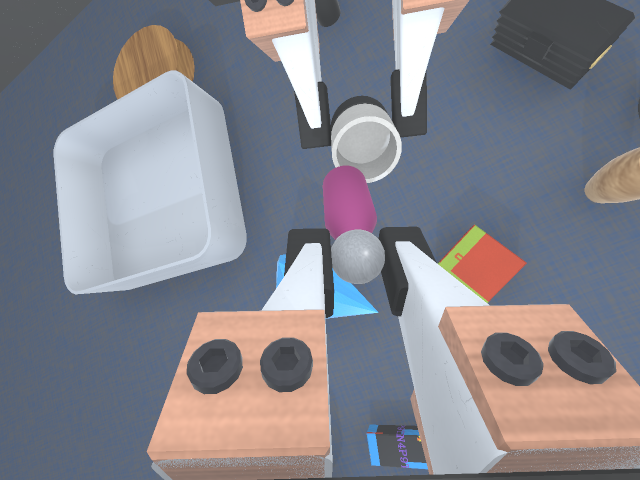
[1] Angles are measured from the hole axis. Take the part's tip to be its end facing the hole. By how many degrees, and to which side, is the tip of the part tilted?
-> 2.1° to the left
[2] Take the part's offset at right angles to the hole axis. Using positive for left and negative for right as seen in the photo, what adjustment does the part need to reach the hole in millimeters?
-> -8.3 mm
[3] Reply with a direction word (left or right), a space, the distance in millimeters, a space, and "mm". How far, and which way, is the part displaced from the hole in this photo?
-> left 8.3 mm
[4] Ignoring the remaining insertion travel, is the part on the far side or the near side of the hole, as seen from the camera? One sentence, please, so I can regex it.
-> It is on the far side.
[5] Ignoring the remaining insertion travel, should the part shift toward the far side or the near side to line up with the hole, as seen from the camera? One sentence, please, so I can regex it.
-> It should shift toward the near side.
